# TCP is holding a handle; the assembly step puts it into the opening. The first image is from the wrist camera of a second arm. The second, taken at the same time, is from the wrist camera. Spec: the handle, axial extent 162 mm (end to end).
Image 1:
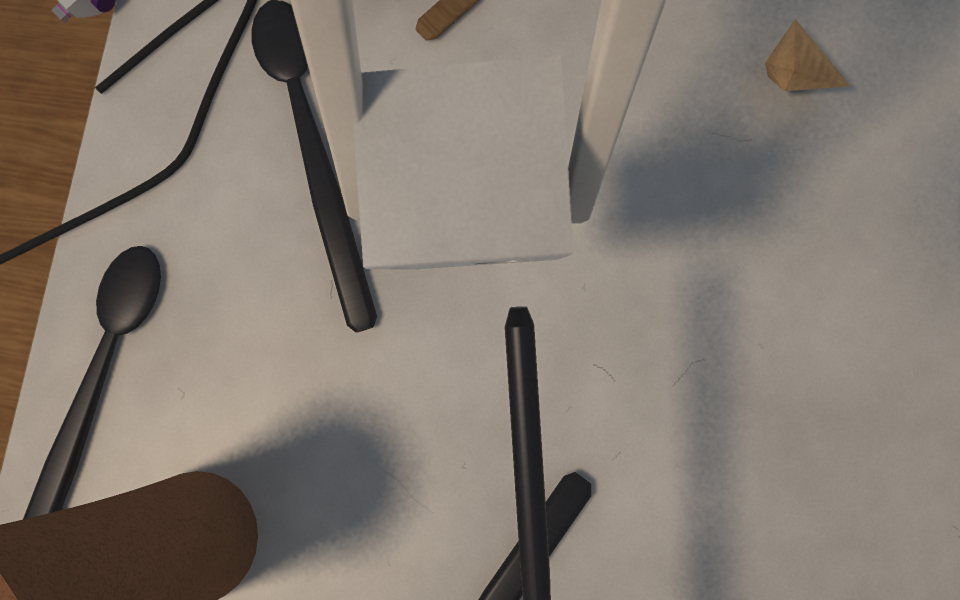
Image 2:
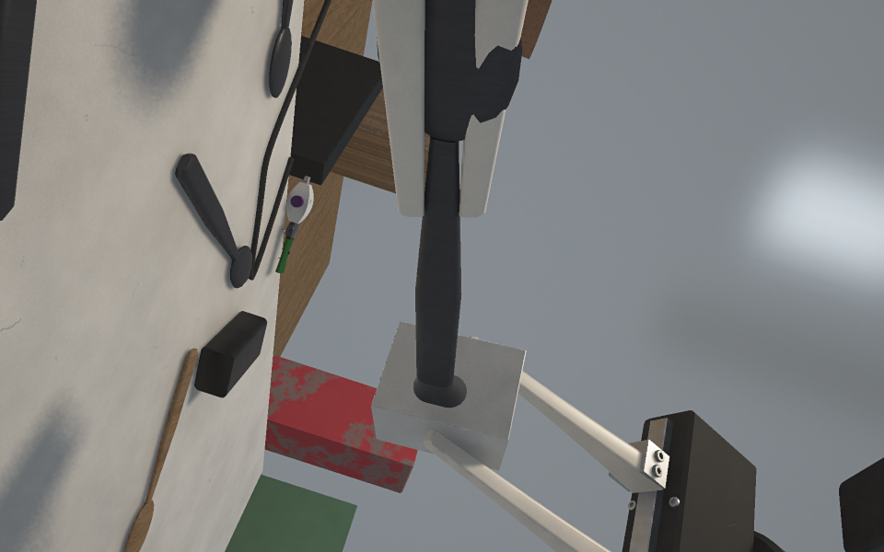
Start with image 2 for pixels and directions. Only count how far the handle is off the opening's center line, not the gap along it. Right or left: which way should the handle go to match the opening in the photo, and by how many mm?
Right, 2 mm

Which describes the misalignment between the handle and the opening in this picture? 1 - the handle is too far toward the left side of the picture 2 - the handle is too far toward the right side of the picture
1

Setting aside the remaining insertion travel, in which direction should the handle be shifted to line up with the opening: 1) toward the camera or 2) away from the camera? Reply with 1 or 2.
2

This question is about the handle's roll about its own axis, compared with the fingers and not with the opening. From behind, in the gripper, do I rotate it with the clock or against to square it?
against

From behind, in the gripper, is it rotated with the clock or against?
with

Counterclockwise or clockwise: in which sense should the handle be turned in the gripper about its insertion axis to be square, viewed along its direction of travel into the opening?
Counterclockwise
